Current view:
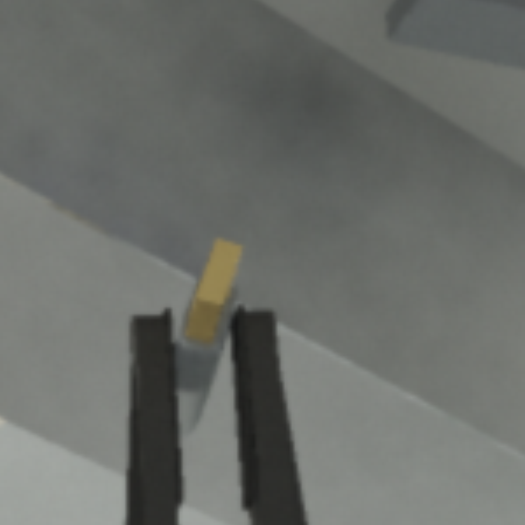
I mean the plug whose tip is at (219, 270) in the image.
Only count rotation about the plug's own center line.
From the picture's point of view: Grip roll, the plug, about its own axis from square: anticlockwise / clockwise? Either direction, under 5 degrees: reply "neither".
Clockwise

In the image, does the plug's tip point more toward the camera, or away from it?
Toward

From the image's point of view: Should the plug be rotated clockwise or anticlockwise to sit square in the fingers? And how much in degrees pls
Anticlockwise, 22 degrees

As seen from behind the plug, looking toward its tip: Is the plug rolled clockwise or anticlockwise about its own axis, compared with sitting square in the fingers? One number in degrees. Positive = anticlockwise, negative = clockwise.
22
